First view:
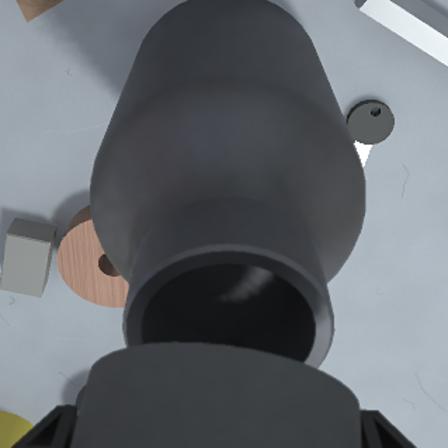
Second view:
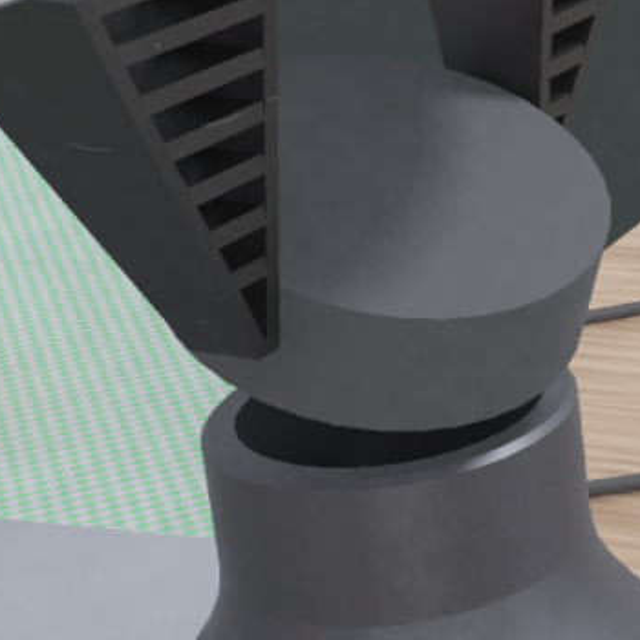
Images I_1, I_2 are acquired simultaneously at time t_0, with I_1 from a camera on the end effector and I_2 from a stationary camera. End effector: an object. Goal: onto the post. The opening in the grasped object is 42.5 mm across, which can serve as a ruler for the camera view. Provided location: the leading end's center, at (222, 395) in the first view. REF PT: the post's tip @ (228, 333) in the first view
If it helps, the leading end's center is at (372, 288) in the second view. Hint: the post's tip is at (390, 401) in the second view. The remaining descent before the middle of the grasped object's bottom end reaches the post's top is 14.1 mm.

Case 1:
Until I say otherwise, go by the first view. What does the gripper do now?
Tilt the object's tail end 6.2° right and 23.2° toward the camera, pivoting on its leading end. Move the object 1.1 mm right. Then guide it straight on.

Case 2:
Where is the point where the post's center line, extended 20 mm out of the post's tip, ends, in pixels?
(228, 423)

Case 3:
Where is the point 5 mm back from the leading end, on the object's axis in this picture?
(219, 426)

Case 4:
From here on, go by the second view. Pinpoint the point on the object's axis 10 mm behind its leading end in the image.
(387, 216)

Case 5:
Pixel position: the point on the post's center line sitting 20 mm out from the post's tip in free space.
(369, 235)

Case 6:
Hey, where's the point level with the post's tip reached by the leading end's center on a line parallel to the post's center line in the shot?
(387, 405)

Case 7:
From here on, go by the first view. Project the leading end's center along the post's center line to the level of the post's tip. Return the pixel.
(222, 335)
